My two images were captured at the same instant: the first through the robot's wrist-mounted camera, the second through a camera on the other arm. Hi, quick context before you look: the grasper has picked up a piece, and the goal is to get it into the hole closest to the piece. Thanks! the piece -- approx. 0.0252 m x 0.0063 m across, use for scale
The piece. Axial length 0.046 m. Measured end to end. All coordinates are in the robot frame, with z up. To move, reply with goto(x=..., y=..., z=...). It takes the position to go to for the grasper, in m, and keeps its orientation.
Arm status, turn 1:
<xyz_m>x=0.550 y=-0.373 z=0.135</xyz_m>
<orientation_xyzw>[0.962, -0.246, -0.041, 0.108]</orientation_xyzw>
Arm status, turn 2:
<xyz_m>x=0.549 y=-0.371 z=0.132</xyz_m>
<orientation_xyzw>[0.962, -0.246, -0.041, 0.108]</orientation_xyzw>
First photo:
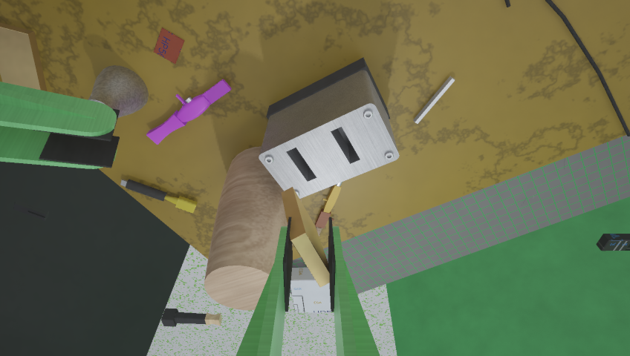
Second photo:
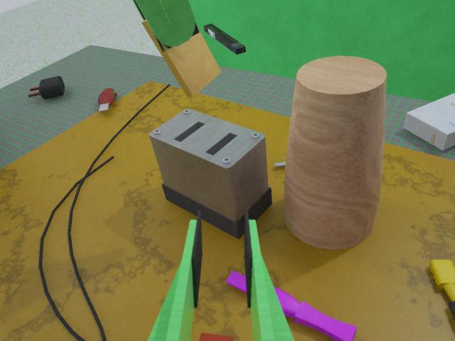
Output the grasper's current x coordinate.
0.549 m

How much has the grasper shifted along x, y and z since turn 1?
x=-0.001 y=0.002 z=-0.003

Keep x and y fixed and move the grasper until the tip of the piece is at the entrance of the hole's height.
goto(x=0.549, y=-0.371, z=0.088)

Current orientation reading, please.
[0.962, -0.246, -0.041, 0.108]
